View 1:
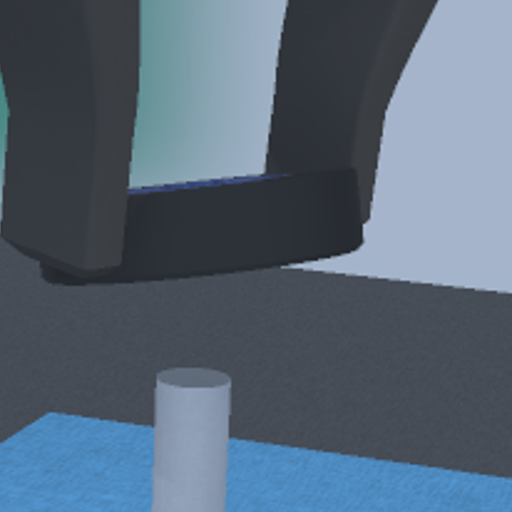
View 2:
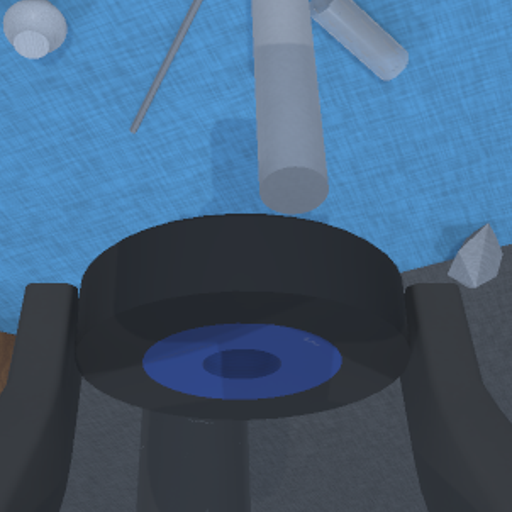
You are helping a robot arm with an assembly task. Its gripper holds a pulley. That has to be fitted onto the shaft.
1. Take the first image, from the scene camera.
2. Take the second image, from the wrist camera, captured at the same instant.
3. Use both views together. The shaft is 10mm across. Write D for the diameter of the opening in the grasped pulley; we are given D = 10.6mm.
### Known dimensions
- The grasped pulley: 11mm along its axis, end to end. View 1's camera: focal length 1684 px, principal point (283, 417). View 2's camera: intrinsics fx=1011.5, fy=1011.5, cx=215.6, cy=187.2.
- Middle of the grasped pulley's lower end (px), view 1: (203, 264)
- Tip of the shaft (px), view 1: (193, 377)
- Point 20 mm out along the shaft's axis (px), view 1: (199, 230)
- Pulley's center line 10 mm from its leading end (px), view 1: (195, 190)
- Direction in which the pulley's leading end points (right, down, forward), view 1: [0.10, 0.98, 0.17]
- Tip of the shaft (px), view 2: (294, 190)
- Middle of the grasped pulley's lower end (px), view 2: (240, 291)
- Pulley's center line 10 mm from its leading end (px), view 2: (241, 358)
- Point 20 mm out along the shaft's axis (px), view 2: (302, 302)
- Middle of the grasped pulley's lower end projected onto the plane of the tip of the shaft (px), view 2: (239, 219)
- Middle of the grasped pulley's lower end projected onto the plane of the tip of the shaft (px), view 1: (199, 358)
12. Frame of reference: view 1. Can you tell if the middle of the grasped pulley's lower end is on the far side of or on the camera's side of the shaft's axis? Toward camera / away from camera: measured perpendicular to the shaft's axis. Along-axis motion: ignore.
Far side
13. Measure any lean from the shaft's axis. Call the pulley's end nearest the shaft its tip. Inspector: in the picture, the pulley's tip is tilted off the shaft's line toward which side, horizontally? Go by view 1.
Right
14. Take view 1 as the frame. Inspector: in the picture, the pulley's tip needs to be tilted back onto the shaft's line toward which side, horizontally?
Left
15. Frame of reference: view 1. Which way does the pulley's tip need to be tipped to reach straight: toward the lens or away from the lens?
Away from the lens, by 8°.
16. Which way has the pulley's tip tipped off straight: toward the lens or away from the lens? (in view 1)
Toward the lens, by 8°.
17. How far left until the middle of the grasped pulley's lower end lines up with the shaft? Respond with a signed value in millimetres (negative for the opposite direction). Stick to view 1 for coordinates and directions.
0.8
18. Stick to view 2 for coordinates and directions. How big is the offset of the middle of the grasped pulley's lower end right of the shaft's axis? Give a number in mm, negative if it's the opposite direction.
-8.2
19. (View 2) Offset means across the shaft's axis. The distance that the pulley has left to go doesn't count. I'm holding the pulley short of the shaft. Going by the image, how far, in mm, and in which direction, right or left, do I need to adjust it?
8.2 mm, right
